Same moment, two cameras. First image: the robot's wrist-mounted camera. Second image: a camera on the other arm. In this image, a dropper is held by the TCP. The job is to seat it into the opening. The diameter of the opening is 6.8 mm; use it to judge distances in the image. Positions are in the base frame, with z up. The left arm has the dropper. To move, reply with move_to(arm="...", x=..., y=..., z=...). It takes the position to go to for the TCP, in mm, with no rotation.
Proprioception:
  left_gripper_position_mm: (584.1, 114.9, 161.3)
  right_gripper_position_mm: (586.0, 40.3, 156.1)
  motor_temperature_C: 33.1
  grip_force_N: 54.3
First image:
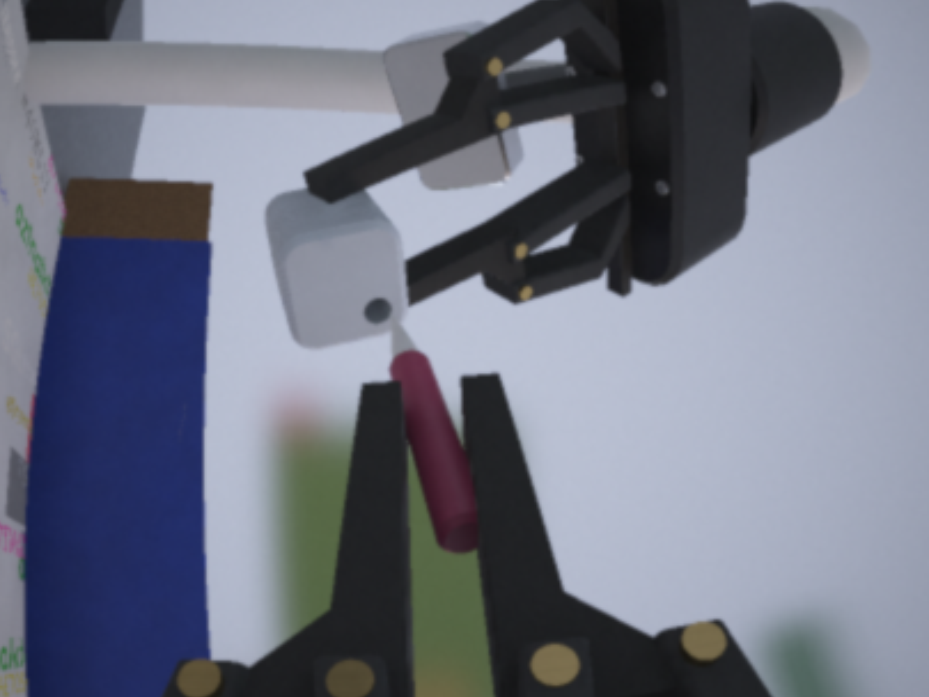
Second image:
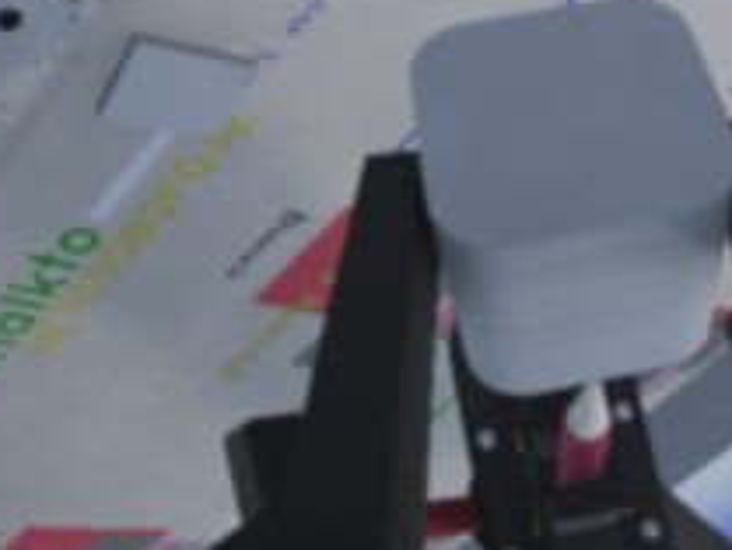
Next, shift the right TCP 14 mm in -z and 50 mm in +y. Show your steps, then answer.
Now at (586.0, 40.3, 156.1)
Move by (0.0, 50.0, -14.0)
x: 586.0 + 0.0 = 586.0
y: 40.3 + 50.0 = 90.3
z: 156.1 - 14.0 = 142.1
Answer: move_to(arm="right", x=586.0, y=90.3, z=142.1)
